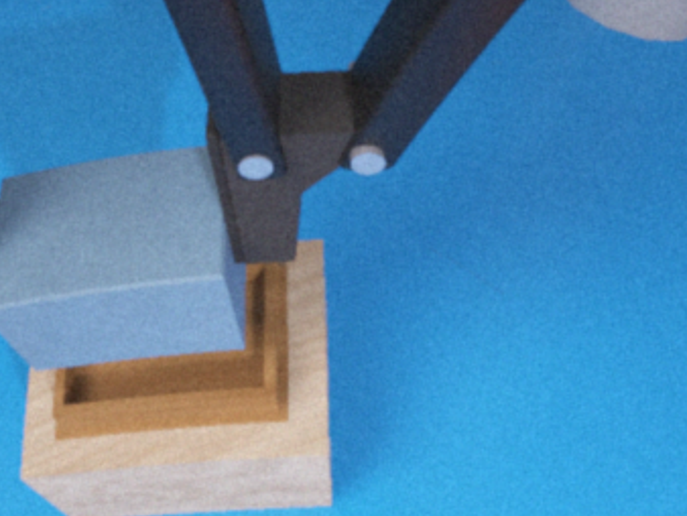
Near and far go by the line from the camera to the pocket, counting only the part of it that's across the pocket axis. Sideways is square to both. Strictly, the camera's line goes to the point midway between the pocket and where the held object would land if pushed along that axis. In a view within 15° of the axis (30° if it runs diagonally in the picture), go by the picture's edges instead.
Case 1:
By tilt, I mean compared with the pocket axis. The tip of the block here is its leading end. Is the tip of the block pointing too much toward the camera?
No

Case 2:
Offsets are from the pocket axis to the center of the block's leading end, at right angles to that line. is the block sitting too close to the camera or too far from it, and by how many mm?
too close to the camera, 1.3 mm

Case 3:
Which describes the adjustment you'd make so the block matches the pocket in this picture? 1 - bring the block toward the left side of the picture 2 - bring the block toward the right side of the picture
2
